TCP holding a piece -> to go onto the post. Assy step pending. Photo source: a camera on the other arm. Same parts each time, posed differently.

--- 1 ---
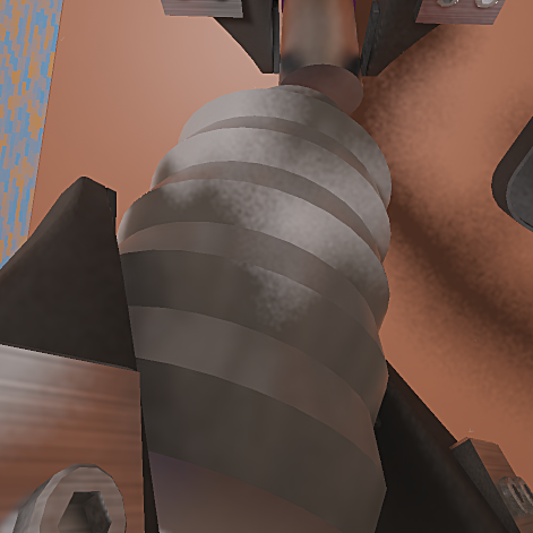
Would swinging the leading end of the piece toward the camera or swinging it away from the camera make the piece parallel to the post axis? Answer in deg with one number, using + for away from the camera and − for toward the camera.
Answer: -15

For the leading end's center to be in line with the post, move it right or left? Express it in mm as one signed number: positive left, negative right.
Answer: -6.6
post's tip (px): (320, 95)

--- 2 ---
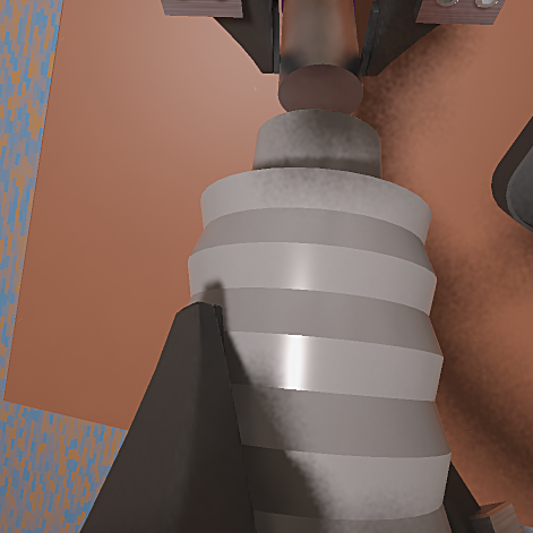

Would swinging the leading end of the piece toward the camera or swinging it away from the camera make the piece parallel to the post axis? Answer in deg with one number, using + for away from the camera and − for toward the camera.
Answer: +8

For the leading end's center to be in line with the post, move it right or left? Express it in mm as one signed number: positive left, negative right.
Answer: -0.8
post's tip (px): (320, 95)

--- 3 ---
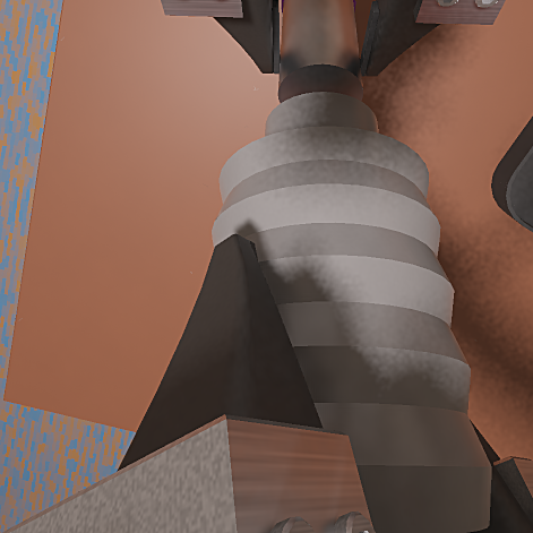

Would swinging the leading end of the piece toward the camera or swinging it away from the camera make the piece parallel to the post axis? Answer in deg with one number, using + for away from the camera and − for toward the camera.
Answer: +1

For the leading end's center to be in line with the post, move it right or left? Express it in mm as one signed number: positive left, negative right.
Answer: 0.0
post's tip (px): (320, 95)

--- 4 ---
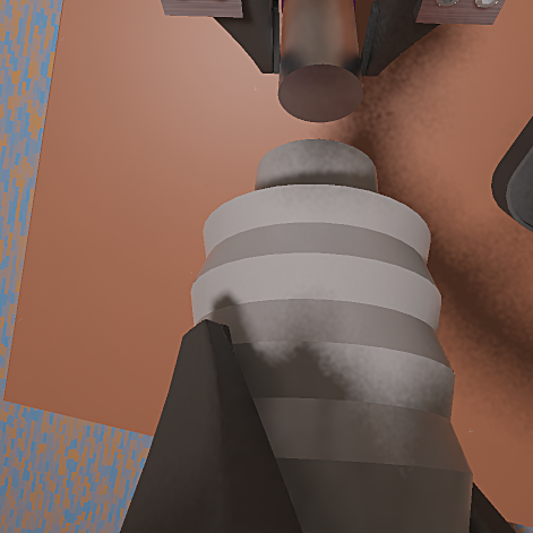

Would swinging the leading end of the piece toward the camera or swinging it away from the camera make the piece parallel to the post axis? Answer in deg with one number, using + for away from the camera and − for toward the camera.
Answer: -2

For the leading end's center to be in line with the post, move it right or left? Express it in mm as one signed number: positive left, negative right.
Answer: -1.5
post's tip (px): (320, 95)

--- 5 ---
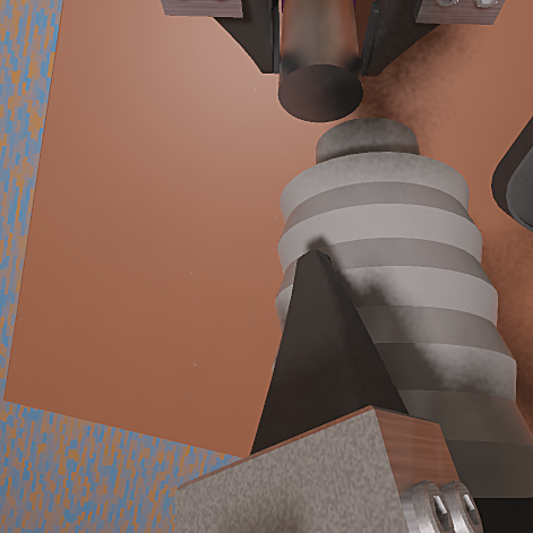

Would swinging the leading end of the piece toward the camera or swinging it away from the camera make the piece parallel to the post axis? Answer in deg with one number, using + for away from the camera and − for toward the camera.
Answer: 0

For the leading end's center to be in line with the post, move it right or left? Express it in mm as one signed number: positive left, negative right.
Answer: +11.7
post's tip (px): (320, 95)

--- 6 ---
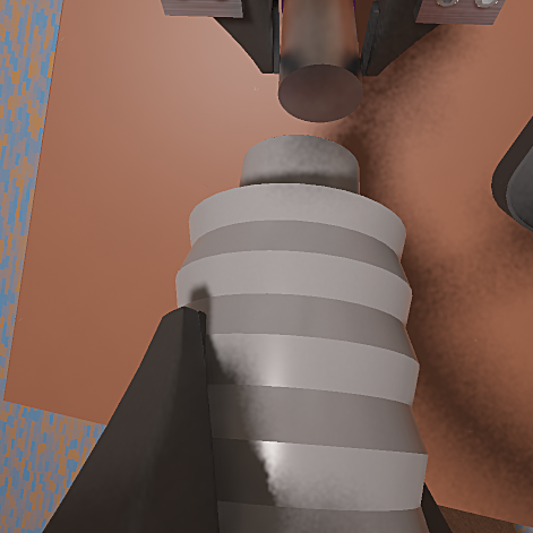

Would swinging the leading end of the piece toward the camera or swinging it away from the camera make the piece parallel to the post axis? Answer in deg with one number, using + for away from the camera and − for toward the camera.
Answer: +2

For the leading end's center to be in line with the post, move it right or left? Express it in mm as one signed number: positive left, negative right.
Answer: -5.3
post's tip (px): (320, 95)

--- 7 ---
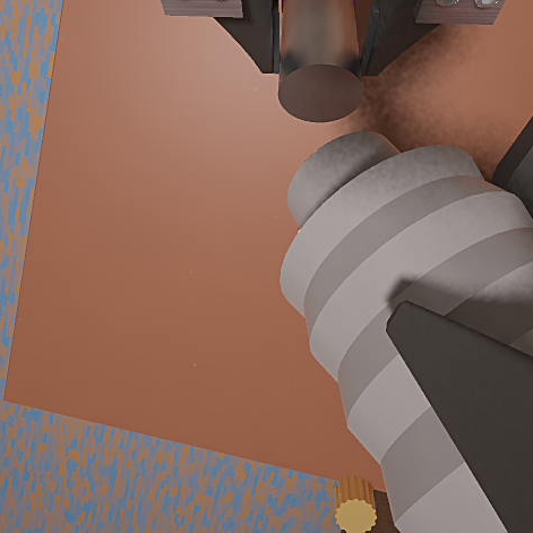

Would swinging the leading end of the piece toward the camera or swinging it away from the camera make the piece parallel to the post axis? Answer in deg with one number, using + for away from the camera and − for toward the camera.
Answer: -9

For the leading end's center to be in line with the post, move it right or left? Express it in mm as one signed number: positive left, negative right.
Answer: +4.4
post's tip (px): (320, 95)

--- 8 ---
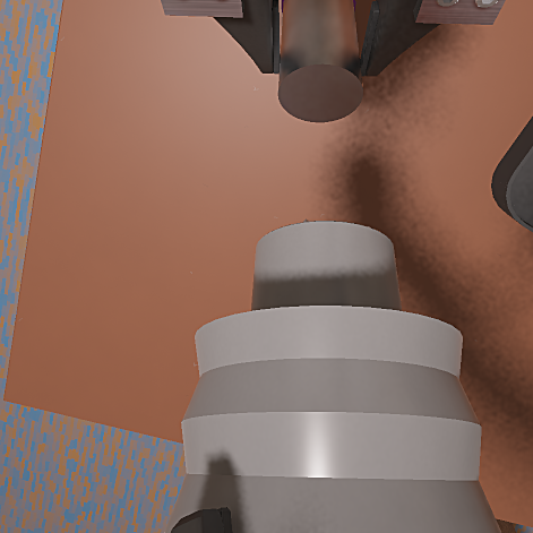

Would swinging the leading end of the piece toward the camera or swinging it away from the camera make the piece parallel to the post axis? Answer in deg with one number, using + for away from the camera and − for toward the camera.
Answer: 0

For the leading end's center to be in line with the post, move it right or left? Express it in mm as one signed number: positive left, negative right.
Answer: 0.0
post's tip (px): (320, 95)
